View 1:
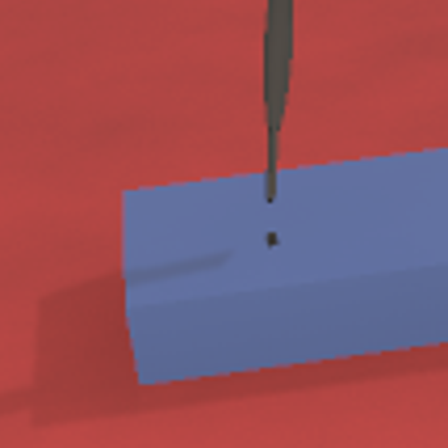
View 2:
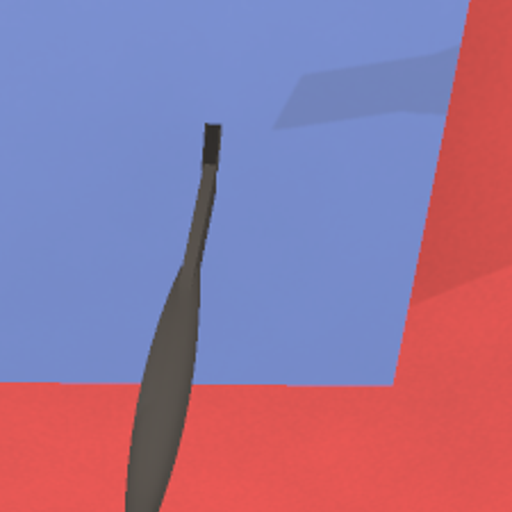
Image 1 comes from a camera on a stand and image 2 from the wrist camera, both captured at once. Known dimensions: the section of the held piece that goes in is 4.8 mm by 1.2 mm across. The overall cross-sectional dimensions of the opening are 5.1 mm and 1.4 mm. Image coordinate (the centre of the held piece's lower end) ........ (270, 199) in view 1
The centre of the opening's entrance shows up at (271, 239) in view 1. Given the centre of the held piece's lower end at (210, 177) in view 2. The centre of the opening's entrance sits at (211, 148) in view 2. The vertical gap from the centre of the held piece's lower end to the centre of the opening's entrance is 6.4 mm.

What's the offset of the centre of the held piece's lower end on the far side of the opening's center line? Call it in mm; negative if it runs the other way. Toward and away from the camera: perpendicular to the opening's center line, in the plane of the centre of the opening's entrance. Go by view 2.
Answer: -0.5
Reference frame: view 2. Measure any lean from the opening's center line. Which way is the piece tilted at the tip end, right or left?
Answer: Right
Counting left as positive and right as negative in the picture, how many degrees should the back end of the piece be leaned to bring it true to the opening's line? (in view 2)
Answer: -17.4°
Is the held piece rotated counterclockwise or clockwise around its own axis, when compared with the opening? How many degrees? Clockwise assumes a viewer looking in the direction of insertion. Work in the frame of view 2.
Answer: counterclockwise, 2.7°
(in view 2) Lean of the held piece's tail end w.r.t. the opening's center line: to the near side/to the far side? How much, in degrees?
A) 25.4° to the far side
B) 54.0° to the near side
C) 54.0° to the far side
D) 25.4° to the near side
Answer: A
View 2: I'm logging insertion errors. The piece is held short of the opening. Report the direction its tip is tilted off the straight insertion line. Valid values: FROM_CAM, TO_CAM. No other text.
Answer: TO_CAM
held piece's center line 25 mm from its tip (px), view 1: (279, 31)
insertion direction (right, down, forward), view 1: [0.08, 0.82, 0.56]
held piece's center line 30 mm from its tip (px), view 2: (149, 469)
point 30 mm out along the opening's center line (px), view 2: (239, 330)
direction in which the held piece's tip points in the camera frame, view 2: [0.18, -0.91, 0.37]
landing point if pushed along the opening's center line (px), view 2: (205, 144)
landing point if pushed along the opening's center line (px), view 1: (276, 240)
